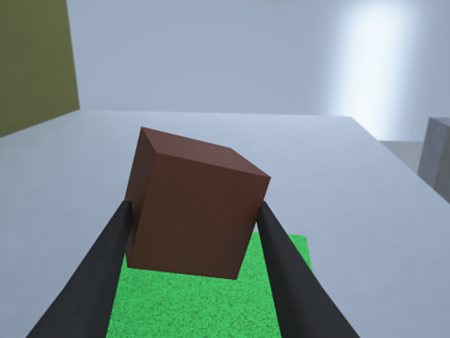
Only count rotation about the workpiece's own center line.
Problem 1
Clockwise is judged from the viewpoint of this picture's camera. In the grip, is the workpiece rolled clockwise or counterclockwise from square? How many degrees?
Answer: clockwise, 16°
